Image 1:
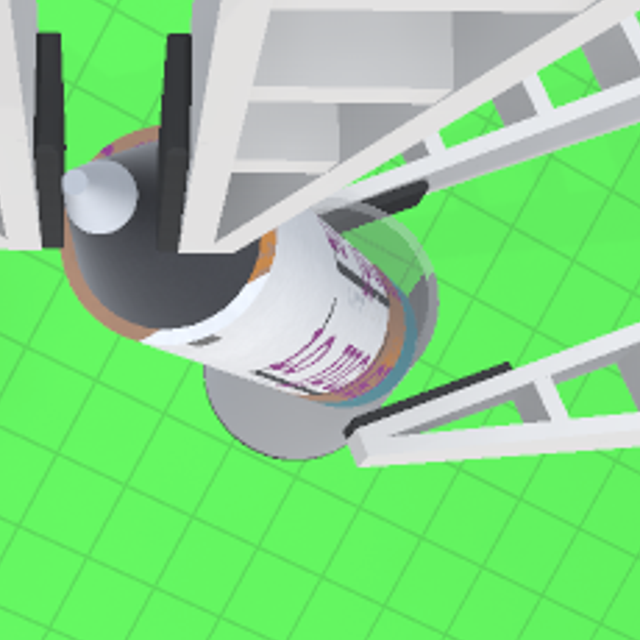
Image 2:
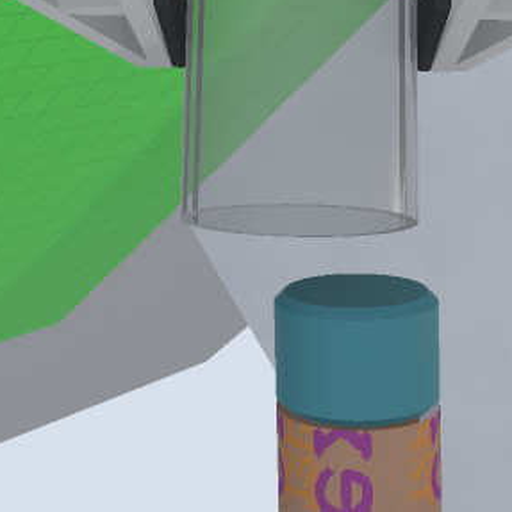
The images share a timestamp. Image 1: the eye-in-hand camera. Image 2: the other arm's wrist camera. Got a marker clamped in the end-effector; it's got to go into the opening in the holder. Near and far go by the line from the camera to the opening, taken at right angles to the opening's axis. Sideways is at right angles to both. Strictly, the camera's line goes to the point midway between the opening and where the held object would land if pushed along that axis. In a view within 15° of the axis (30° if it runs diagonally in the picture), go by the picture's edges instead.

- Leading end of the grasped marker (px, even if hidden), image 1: (343, 334)
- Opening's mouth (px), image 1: (336, 295)
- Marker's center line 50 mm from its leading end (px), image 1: (264, 290)
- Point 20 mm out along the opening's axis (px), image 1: (362, 249)
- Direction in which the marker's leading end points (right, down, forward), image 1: [0.32, 0.13, 0.94]
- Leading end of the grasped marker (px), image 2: (355, 289)
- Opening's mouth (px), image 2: (298, 221)
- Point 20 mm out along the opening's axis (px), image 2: (296, 427)
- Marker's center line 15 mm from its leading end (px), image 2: (358, 435)
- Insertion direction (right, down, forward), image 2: [0.03, -0.97, 0.26]
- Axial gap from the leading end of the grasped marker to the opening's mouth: 6.4 mm
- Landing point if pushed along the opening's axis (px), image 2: (355, 226)
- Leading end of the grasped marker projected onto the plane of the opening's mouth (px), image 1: (335, 347)

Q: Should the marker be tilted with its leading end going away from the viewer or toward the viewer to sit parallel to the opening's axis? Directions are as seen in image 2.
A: Away

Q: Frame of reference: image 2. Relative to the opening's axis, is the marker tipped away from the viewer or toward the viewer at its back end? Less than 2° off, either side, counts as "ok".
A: Away

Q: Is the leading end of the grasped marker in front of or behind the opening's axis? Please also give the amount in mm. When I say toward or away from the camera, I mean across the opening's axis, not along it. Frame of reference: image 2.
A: Behind, 2.6 mm

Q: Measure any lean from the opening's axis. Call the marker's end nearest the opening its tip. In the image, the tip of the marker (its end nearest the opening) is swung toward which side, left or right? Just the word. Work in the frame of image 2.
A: left
